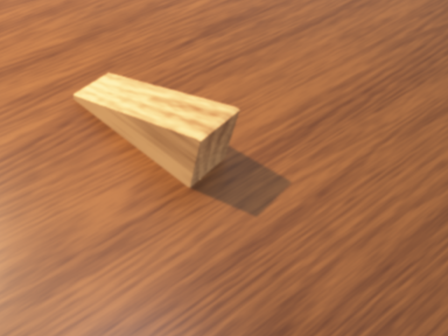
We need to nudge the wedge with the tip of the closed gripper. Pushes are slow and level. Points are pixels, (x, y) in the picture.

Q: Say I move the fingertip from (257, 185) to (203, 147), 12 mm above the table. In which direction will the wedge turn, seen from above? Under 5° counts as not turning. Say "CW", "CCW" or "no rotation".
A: no rotation
